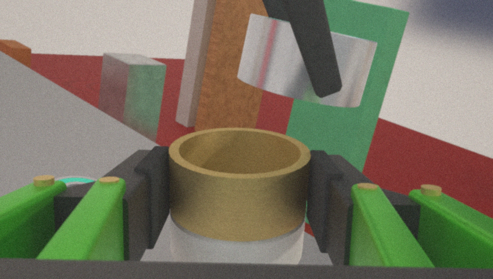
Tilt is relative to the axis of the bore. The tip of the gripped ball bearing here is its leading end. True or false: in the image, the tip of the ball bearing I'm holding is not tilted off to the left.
False

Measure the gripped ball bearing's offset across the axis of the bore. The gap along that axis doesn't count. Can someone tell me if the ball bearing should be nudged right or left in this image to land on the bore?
It should be nudged left.

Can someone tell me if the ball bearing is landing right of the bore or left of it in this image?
It's landing right of it.

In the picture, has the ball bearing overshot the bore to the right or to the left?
It has overshot to the right.

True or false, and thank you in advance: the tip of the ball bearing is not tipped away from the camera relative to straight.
True

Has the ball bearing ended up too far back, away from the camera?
Yes
